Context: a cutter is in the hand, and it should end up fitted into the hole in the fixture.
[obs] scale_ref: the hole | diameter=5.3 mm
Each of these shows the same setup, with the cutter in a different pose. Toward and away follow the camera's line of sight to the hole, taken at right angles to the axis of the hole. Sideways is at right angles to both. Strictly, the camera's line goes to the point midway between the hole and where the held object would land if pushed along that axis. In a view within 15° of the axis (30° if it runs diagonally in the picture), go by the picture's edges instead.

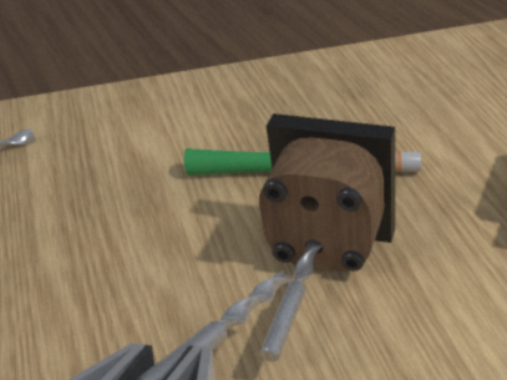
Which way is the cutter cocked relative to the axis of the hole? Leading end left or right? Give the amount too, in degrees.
right, 15 deg

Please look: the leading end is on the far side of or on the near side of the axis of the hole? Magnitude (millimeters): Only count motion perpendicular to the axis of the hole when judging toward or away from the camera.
far side, 3 mm

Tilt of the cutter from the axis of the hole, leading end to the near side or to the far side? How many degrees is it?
far side, 14 deg

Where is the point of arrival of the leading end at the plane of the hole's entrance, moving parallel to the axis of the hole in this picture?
(311, 214)

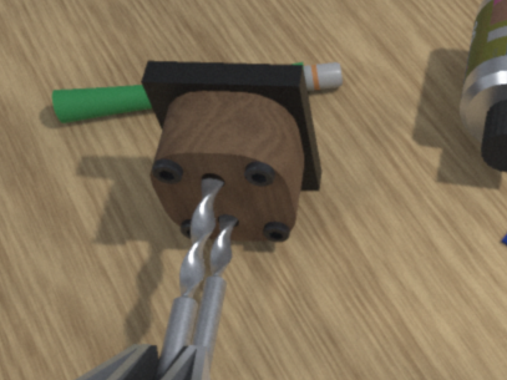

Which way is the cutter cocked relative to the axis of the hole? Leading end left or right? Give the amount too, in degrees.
0 deg

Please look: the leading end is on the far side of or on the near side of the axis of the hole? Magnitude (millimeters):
0 mm

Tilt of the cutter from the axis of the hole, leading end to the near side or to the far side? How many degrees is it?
0 deg

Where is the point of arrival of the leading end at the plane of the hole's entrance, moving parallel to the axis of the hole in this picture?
(213, 180)
